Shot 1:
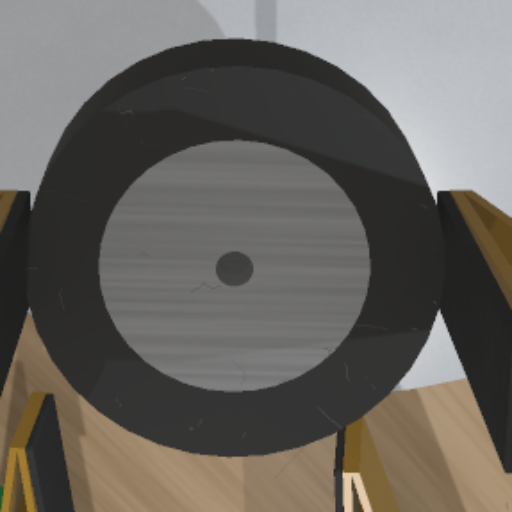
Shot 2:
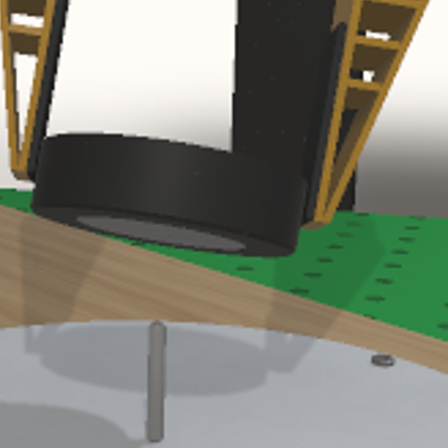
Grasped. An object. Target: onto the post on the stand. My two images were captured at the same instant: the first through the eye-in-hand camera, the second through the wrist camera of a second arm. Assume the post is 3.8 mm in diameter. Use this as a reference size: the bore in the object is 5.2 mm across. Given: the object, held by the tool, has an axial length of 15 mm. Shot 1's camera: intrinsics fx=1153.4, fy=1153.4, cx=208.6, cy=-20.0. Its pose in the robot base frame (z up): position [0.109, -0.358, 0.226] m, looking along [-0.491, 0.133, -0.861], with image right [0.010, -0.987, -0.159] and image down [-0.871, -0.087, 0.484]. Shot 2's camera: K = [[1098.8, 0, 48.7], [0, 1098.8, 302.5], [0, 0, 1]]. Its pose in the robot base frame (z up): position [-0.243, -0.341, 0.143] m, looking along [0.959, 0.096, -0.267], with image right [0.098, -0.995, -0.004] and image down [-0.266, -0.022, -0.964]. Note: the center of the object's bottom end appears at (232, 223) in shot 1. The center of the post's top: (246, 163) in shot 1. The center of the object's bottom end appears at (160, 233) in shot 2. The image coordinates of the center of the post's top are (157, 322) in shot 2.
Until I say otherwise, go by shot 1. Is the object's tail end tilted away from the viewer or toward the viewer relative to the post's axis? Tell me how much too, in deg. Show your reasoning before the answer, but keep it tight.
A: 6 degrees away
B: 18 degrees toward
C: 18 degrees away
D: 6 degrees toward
If it were straight, the object would be seen about 42° from end-on
It's seen about 24° from end-on
Its tail end leans 42 - 24 = 18° toward the viewer, so its leading end points away from the viewer
Answer: B
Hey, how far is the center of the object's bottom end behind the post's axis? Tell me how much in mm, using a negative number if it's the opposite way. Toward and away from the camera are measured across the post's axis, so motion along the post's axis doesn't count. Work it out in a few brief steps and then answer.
Shot 1: leading end at (232, 223), post at (246, 163)
Shot 2: leading end at (160, 233), post at (157, 322)
Let g be the gap along the axis, d the offset away from shot 1's camera, and s the offset to the right in shot 1
s ≈ -0.3 mm
In shot 1 it looks 9.2 mm out along the axis: 0.63 g + 0.78 d = 9.2
In shot 2 it looks 19.4 mm out along the axis: 0.96 g - 0.28 d - 0.04 s = 19.4
Solving: g = 19.1 mm, d = -3.7 mm
Answer: -3.7
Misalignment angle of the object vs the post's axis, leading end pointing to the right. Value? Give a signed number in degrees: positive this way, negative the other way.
-6
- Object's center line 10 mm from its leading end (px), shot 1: (233, 252)
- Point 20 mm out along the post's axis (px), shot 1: (229, 245)
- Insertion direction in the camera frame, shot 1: [0.16, -0.48, 0.86]
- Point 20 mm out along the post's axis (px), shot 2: (159, 233)
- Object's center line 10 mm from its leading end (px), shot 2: (168, 188)
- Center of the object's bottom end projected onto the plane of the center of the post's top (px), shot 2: (158, 318)
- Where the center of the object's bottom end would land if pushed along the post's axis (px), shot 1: (248, 146)
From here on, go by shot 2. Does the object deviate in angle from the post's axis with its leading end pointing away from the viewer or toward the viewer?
Toward
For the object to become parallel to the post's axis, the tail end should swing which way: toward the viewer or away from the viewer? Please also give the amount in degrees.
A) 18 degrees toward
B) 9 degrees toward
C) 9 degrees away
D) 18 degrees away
A
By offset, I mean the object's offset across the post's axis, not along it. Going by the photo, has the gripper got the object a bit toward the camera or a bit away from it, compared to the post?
A bit away from the camera, 3.7 mm.
